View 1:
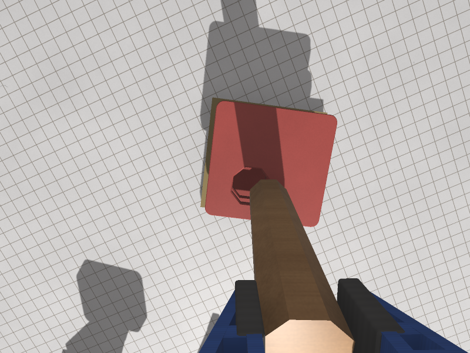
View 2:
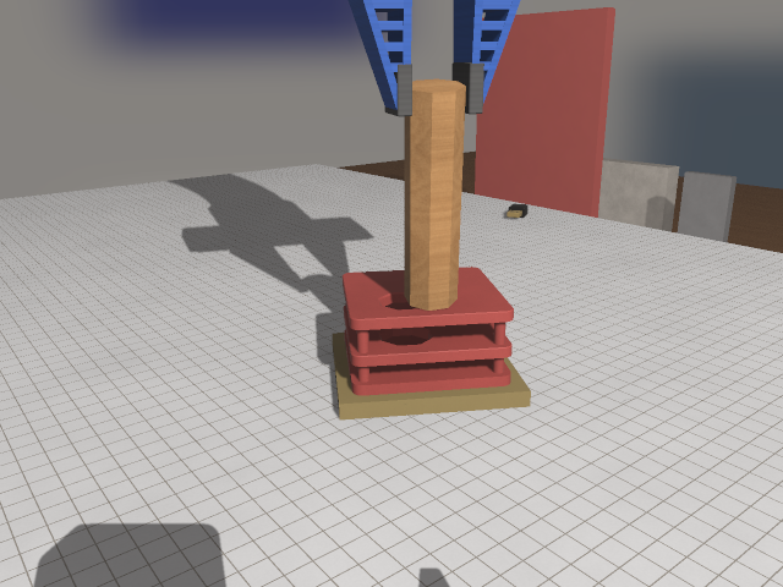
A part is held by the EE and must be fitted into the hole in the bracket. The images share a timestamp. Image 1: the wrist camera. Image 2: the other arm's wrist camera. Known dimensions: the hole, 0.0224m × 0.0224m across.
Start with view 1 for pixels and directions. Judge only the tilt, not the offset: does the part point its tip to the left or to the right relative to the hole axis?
Right
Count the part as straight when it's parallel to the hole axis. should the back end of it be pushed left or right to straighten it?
right
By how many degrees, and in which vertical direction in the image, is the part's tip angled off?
10° up
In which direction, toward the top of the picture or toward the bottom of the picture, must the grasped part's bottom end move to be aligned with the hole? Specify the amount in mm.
Up, 5.7 mm
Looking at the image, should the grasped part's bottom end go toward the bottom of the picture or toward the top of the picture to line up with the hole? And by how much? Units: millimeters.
Up, 5.7 mm
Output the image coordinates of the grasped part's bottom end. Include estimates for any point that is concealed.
(267,196)
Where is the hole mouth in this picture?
(250,186)
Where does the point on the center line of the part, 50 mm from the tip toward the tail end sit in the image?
(279,246)
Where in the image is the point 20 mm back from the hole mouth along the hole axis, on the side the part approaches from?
(253,193)
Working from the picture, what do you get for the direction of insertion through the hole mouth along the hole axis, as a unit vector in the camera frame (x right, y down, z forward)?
[-0.01, -0.15, 0.99]
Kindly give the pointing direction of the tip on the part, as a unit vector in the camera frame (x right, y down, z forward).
[0.03, -0.33, 0.94]
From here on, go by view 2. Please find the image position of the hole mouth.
(405,300)
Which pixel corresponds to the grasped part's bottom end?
(430,297)
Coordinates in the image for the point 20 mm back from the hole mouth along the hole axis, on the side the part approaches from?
(405,257)
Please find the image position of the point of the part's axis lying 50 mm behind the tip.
(432,191)
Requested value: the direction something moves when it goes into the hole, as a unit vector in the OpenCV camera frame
[0.01, 0.95, 0.32]
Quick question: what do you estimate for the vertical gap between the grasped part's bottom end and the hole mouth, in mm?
2.3 mm
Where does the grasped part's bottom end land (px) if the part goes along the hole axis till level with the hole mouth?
(430,302)
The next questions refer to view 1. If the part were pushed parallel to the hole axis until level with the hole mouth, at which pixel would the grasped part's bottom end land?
(267,195)
